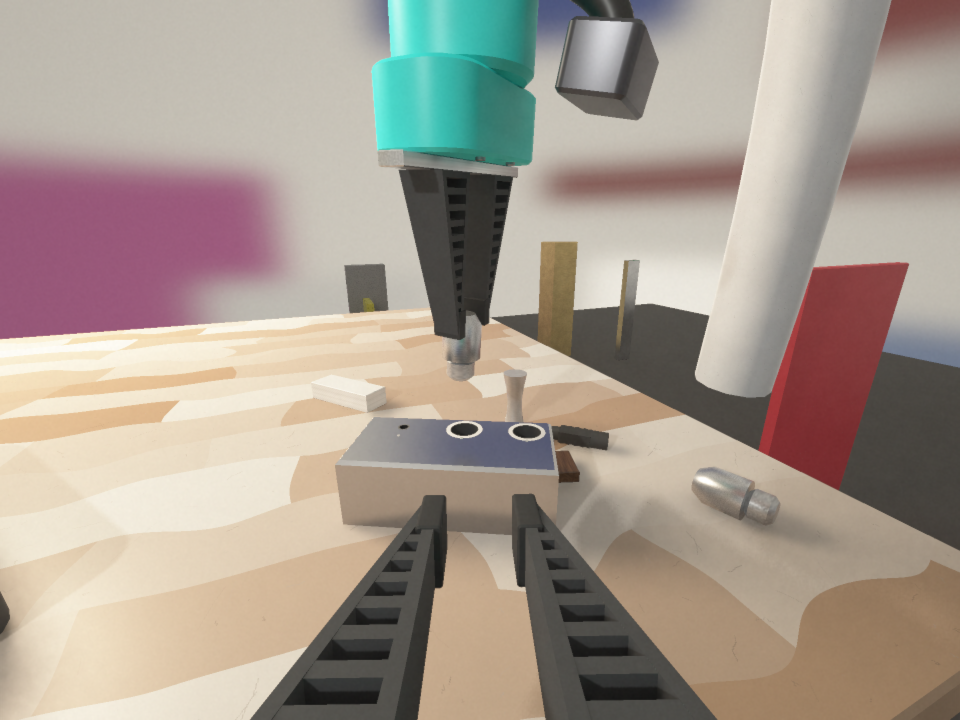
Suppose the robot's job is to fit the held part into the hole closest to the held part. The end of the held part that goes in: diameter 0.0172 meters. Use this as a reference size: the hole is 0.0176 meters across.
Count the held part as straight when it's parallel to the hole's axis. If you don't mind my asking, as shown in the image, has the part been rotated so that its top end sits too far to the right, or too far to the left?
Its top end sits 3° too far to the right.

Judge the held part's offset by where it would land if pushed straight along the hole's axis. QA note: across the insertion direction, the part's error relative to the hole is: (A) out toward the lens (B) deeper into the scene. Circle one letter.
B

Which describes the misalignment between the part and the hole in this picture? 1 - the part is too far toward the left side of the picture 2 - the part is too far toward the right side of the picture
1

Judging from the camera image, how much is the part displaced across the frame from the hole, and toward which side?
1.7 mm toward the left

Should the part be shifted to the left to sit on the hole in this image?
No
